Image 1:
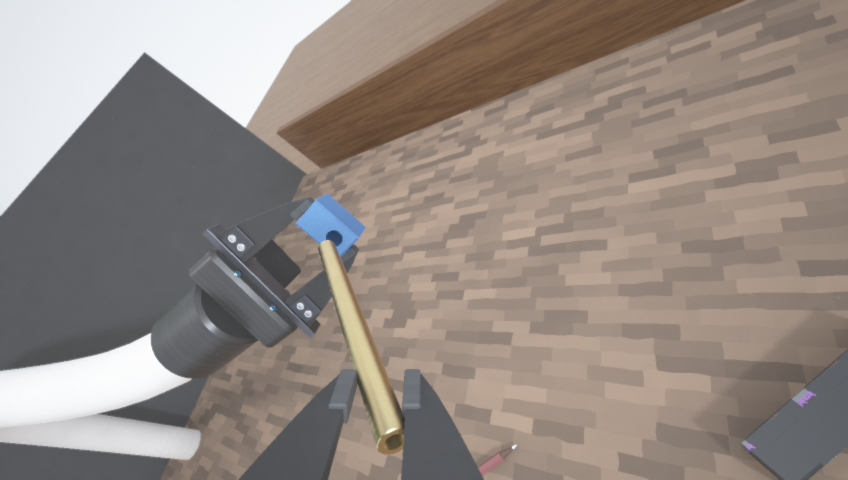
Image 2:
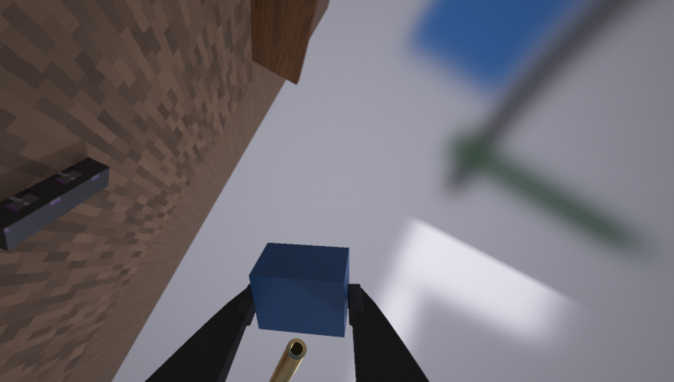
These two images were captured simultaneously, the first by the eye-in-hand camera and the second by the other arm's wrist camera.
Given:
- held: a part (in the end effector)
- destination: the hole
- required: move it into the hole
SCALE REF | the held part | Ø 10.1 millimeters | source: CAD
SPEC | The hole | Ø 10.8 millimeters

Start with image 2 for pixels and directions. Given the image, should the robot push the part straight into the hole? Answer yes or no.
No. Tilt the part's rear end 17.3° right and 15.5° toward the camera, pivoting on its tip. Shift the part 2.4 mm toward the camera. Then slide it straight in.
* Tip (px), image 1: [327, 248]
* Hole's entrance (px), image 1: [334, 238]
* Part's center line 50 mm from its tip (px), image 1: [342, 292]
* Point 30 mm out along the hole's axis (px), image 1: [322, 252]
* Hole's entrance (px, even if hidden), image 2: [292, 314]
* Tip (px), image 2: [296, 348]
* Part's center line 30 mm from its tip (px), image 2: [282, 373]
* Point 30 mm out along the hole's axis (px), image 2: [297, 358]
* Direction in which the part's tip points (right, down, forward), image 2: [0.33, -0.76, -0.56]
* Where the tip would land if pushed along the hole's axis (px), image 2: [292, 310]
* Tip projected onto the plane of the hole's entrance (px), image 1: [337, 236]
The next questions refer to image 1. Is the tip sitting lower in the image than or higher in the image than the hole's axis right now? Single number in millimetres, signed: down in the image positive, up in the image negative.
-1.4
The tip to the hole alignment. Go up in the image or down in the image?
Down
